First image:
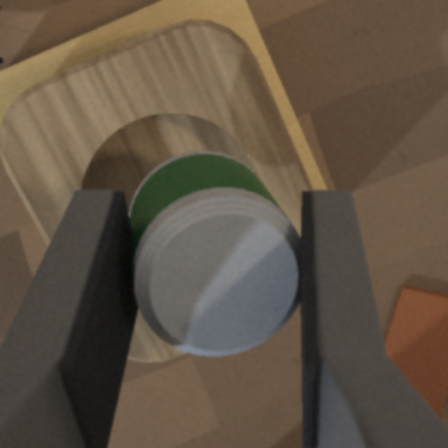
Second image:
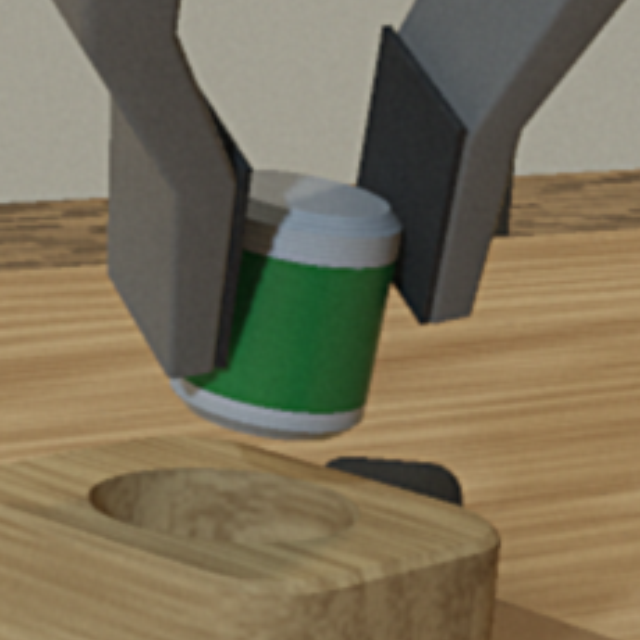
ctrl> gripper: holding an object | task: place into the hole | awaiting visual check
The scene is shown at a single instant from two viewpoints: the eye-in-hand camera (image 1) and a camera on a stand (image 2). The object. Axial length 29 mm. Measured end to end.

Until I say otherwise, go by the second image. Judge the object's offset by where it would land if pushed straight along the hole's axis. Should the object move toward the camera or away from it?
toward

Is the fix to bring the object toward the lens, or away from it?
Toward the lens, 2 mm.

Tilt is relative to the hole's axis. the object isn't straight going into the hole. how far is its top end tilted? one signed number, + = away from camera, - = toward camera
-3°

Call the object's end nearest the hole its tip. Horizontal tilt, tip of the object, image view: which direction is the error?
Left

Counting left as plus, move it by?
4 mm

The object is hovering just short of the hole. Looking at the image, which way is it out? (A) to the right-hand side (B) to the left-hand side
A

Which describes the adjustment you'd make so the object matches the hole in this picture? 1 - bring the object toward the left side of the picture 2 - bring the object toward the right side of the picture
1
